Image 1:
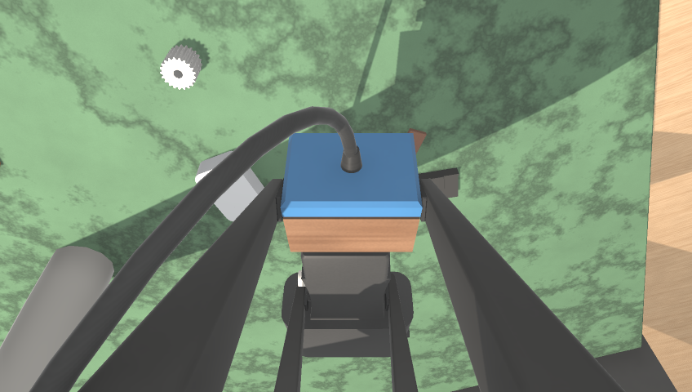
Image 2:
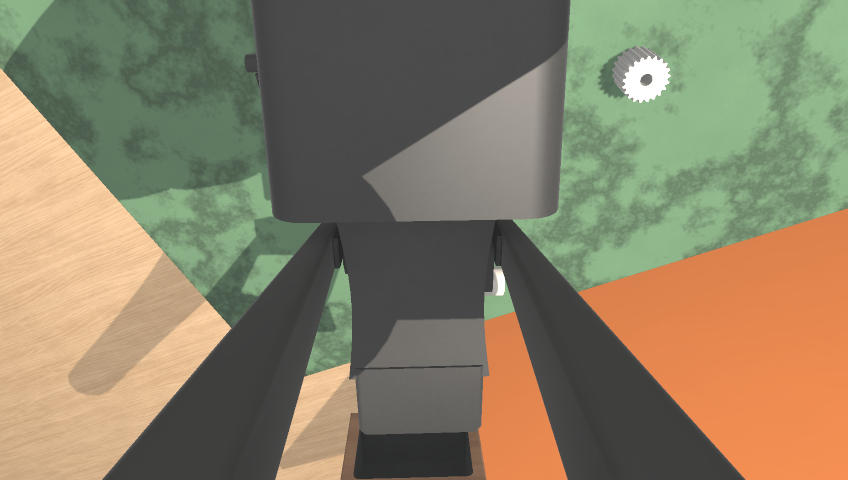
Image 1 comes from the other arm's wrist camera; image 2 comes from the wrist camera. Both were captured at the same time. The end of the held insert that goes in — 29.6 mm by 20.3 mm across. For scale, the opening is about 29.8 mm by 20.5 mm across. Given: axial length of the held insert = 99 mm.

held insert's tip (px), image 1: [345, 230]
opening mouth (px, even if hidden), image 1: [351, 215]
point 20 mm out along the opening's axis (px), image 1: [351, 247]
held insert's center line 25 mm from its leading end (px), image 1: [346, 265]
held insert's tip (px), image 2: [420, 405]
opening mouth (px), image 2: [413, 446]
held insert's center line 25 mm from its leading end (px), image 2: [418, 323]
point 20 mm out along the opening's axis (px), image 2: [412, 385]
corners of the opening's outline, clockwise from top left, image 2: [360, 419], [466, 417], [473, 476], [352, 479]
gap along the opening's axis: 11.8 mm
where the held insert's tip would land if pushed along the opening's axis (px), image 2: [420, 440]
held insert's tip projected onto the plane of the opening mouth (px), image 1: [345, 210]
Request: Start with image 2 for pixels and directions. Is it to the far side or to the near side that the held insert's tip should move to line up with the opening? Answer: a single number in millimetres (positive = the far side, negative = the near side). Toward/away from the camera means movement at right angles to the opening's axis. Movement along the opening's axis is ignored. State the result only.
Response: -1.8
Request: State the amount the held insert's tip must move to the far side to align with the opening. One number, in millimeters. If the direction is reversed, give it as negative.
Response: -1.8
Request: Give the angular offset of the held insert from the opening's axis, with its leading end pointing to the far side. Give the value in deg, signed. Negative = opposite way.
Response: -0.2
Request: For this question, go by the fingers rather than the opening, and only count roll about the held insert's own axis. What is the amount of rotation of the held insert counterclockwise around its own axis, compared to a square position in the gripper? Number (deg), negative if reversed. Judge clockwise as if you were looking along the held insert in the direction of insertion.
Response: 0.0
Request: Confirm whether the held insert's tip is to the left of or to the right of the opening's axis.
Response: right
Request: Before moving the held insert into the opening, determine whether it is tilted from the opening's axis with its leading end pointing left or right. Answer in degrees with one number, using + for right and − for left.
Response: 0.2
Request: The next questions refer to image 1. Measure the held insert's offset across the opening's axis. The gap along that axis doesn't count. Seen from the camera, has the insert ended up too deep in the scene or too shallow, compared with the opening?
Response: Too deep
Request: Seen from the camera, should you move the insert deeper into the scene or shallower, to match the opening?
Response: Shallower
